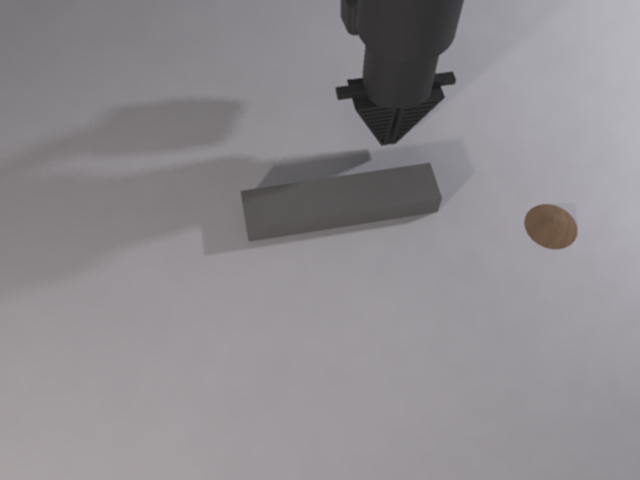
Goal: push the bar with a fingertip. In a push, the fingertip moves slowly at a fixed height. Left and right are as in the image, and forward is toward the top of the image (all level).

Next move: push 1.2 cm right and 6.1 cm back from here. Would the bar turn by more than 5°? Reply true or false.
true
